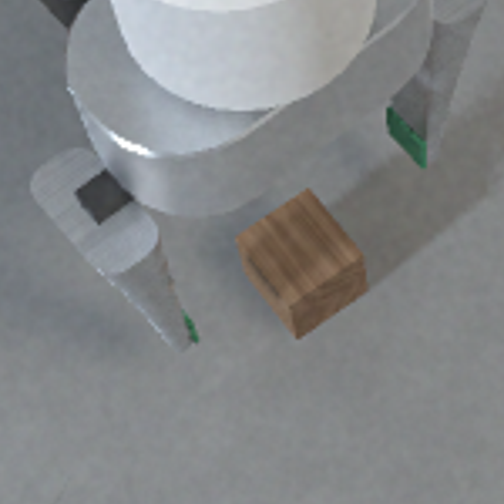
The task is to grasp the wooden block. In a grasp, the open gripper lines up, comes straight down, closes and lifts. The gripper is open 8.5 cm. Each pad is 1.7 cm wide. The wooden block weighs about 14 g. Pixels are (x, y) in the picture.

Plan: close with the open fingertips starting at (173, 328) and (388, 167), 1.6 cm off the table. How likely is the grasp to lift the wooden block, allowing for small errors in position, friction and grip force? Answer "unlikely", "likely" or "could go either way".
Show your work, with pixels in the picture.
Way in: clear.
The fingers overlap it by 1.3 cm from their tips.
Width at the pads: 2.7 cm
Once gripped, the pads press on it head-on.
Weight: about 14 g
Center of mass: (302, 264), 0.9 cm horizontally from the middle of where it's gripped
The pads can hold that.
Answer: likely
